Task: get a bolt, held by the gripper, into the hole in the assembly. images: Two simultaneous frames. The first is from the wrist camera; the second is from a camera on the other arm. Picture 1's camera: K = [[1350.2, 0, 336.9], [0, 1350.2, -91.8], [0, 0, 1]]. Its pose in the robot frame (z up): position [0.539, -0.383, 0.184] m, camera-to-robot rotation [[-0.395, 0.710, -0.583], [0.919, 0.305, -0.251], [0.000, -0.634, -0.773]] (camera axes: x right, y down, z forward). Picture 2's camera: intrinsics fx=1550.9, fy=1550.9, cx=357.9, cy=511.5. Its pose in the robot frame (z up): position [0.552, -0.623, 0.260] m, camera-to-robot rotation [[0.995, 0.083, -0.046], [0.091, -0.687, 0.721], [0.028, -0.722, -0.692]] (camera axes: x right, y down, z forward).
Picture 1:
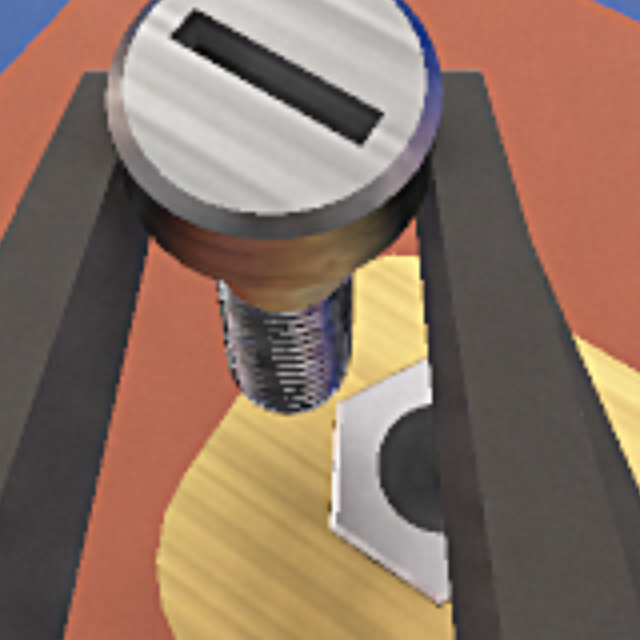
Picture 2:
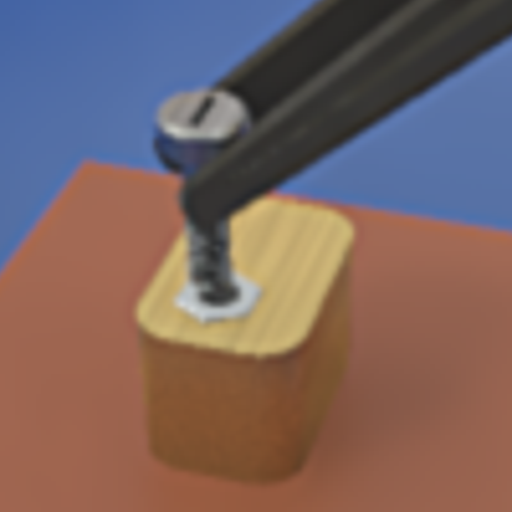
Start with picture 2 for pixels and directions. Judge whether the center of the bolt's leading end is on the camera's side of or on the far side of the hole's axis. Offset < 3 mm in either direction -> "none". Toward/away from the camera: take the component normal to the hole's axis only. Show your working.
Picture 2: leading end at (210,280), hole at (218,293)
Picture 1: leading end at (289,355), hole at (440,466)
Let g be the gap along the axis, d the offset away from picture 2's camera, and s the offset to the right in picture 2
s ≈ -1.4 mm
In picture 2 it looks 2.3 mm out along the axis: 0.81 g + 0.58 d = 2.3
In picture 1 it looks -10.6 mm across the axis (right is positive): 1.0 d + 0.01 s = -10.6
Solving: g = 10.4 mm, d = -10.6 mm
So: camera's side
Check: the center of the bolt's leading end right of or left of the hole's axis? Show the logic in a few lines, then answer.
Leading end at (210,280), hole at (218,293)
Gap along the axis ≈ 10.4 mm
Pushed straight in, it lands at (212,327)
Its miss has a component of 7.4 px left
Scale that way ≈ 5.44 px/mm
Offset = 7.4 / 5.44 = 1.4 mm
So: left
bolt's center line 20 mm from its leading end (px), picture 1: (282,211)
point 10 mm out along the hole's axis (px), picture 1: (449,416)
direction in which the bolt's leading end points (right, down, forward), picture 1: [-0.01, 0.63, 0.77]
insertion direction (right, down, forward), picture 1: [0.00, 0.63, 0.77]
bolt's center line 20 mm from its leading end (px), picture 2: (205,182)
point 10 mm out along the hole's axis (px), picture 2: (216,248)
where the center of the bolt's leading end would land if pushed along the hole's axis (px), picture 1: (293,412)
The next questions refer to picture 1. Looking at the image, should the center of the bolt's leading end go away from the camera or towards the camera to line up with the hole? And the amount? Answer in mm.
3.0 mm towards
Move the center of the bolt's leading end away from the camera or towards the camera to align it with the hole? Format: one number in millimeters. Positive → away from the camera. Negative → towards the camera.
-3.0
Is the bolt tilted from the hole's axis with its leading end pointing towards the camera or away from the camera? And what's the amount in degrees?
0°
